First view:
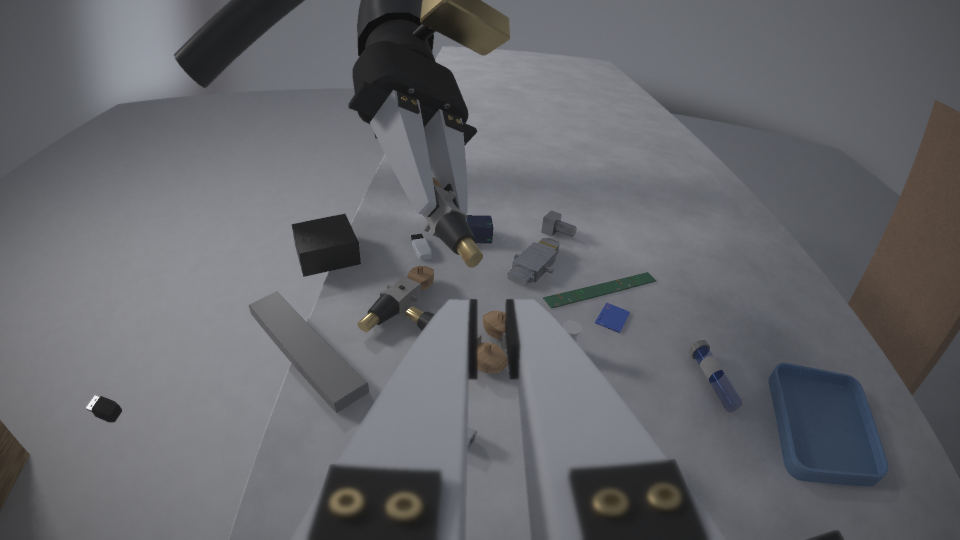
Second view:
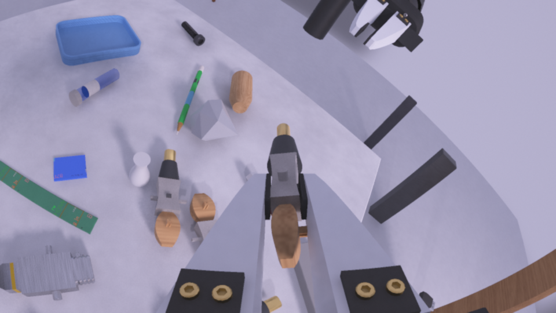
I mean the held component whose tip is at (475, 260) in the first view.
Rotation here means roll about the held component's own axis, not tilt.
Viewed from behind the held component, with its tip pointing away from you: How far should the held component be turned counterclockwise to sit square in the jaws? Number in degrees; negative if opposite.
-7
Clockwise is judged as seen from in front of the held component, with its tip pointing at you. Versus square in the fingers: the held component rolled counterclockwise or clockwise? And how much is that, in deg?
7° clockwise
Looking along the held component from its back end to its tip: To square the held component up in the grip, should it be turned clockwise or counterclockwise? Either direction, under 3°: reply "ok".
Clockwise
